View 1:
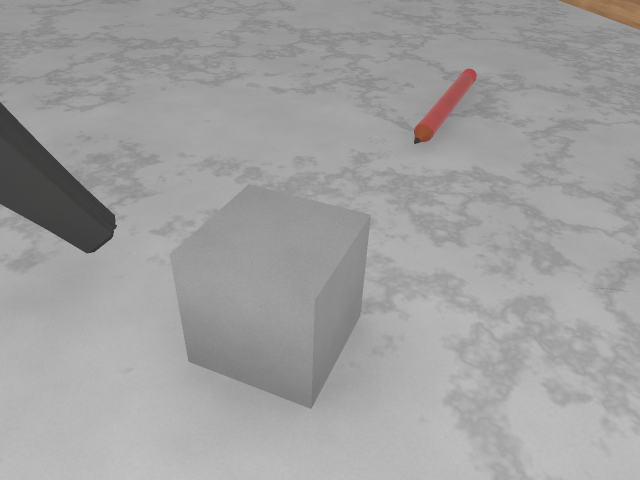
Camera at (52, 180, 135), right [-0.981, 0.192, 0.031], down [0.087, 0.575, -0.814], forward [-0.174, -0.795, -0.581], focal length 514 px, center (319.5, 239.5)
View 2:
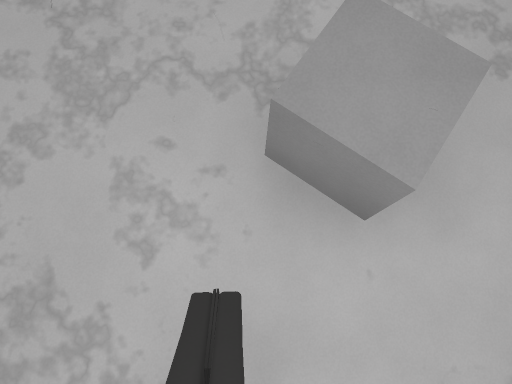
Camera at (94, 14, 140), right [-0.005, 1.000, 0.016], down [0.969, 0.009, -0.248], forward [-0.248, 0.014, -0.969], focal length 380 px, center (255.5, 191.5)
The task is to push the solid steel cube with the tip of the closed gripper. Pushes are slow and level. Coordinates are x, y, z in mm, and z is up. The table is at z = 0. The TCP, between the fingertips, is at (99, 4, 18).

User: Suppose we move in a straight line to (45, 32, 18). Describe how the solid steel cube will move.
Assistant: It slides, and turns clockwise by about 10° (seen from above).

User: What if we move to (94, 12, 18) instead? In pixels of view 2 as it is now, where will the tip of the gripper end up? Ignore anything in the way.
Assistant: (244, 288)
